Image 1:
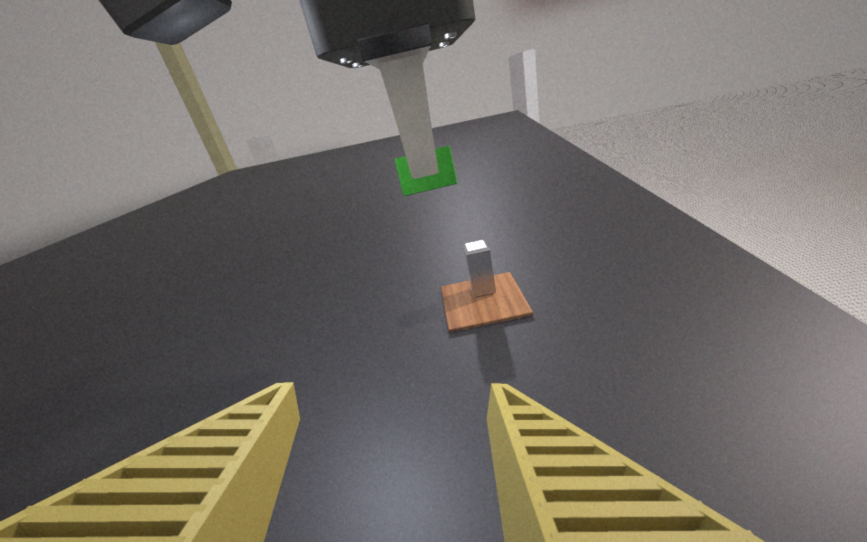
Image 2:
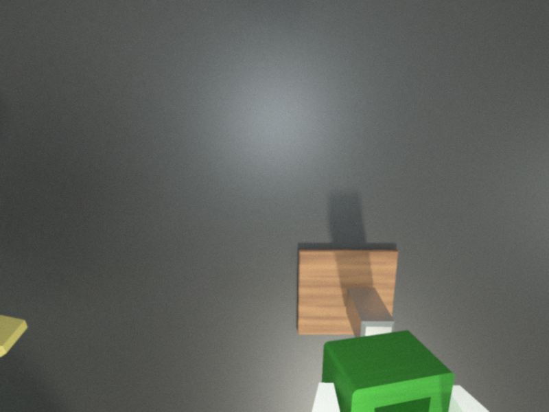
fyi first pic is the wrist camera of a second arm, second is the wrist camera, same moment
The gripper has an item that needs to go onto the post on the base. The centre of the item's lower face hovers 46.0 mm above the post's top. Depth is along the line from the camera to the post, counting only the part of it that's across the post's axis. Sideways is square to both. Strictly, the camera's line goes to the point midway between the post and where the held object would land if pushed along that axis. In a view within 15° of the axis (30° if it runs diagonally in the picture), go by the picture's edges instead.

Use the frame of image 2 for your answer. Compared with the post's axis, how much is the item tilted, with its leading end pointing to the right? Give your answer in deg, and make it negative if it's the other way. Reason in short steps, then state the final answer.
Leading end at x=364, y=375
10 mm back along its center line: x=382, y=401
If it were straight, that would be at x=373, y=402
The difference has a component of 8.2 px to the right
At about 3.7 px/mm, that's 8.2 / 3.7 = 2.2 mm
Its rear end leans asin(2.2 / 10) = 13° that way, so its leading end points to the left
Answer: -13

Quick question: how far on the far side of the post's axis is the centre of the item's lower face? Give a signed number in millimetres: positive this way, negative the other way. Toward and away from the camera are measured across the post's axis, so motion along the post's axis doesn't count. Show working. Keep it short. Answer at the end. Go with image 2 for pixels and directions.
Image 2: leading end at x=364, y=375, post at x=377, y=338
Image 1: leading end at x=430, y=189, post at x=475, y=245
Let g be the gap along the axis, d the offset away from image 2's camera, and s the offset to the right in image 2
s ≈ -9.6 mm
In image 2 it looks 8.0 mm out along the axis: 0.63 g + 0.78 d + 0.04 s = 8.0
In image 1 it looks 33.0 mm out along the axis: 0.91 g + 0.2 d + 0.36 s = 33.0
Solving: g = 45.8 mm, d = -26.3 mm
Answer: -26.3

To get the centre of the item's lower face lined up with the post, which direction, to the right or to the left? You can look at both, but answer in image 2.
right
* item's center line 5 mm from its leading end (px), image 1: x=428, y=180
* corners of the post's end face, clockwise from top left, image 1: x=465, y=243, x=482, y=240, x=486, y=247, x=468, y=251
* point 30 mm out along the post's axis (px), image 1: x=468, y=200
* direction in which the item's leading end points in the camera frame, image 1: [0.22, 0.95, 0.23]
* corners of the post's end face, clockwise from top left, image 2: x=366, y=326, x=391, y=327, x=389, y=349, x=364, y=349
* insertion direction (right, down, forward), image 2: [0.01, -0.25, 0.97]
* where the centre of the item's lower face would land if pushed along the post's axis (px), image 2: x=337, y=296
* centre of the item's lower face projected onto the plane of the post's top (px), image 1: x=446, y=265

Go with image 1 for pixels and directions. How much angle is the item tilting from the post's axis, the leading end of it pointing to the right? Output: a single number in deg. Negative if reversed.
+1

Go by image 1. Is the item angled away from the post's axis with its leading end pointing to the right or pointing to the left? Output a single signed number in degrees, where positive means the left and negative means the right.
-1

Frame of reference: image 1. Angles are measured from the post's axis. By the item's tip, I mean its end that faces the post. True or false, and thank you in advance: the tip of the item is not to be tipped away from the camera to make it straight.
False
